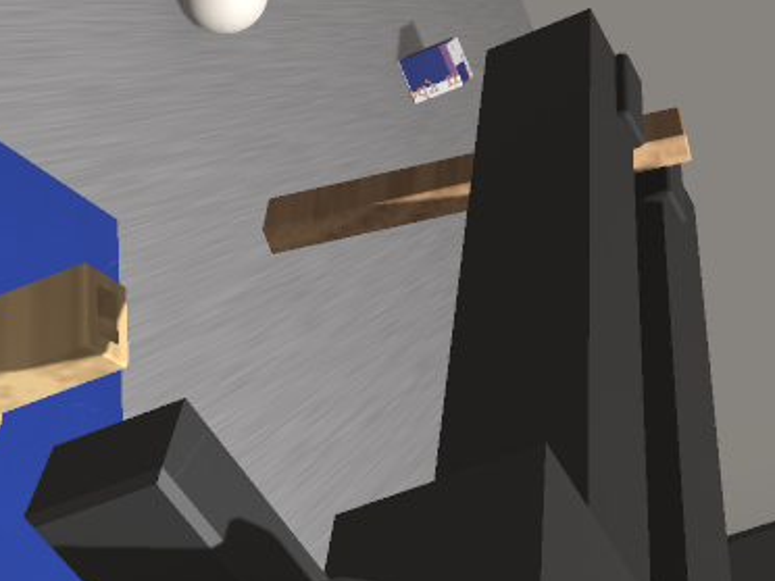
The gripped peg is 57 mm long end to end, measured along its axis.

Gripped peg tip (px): [270, 226]
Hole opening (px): [107, 314]
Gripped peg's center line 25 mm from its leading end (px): [451, 185]
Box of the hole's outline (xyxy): [97, 283, 118, 345]
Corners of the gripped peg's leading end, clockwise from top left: [268, 197], [278, 223], [272, 255], [261, 229]
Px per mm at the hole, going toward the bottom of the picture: 7.2
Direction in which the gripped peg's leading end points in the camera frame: [-0.97, 0.22, 0.04]
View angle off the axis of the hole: 60 deg
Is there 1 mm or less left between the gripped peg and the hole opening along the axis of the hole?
No
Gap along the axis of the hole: 27.9 mm
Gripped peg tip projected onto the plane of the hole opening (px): [91, 294]
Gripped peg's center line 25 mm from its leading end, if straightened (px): [438, 162]
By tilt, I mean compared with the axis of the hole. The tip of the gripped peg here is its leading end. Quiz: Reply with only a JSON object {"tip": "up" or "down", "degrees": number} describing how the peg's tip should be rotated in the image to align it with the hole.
{"tip": "down", "degrees": 8}
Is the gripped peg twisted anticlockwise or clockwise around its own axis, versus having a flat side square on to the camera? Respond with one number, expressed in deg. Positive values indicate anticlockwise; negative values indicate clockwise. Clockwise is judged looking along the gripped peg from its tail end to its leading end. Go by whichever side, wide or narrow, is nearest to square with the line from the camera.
32
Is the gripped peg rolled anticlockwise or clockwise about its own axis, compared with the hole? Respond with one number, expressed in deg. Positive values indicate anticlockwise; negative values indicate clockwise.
-27
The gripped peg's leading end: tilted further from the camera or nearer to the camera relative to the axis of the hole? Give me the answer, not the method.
Nearer
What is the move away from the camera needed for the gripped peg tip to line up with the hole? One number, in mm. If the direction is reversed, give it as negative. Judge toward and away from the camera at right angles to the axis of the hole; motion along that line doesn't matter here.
2.3
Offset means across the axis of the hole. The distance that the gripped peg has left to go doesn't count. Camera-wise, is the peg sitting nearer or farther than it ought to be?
nearer
